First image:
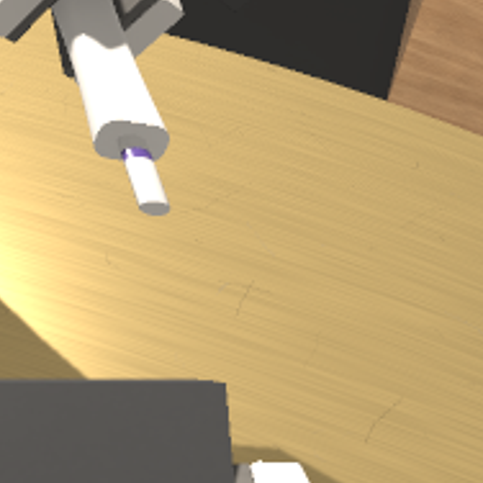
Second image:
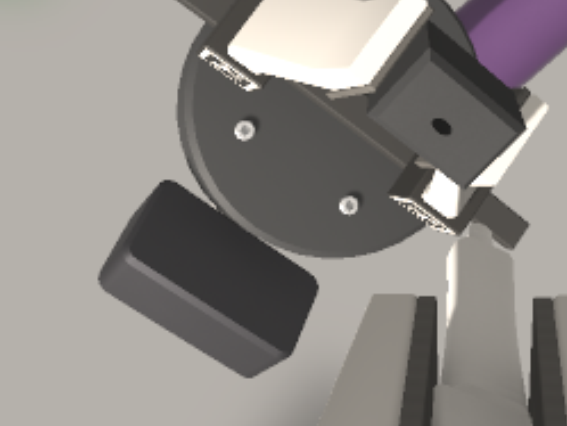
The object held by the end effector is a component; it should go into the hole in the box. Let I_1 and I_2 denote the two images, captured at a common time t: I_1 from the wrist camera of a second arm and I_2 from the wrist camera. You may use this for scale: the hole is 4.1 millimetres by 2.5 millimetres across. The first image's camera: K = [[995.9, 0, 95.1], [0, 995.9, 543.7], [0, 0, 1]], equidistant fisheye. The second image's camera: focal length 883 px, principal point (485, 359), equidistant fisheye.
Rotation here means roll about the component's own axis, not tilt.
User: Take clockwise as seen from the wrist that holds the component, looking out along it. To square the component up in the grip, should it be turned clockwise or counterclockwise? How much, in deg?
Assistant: Counterclockwise, 24°
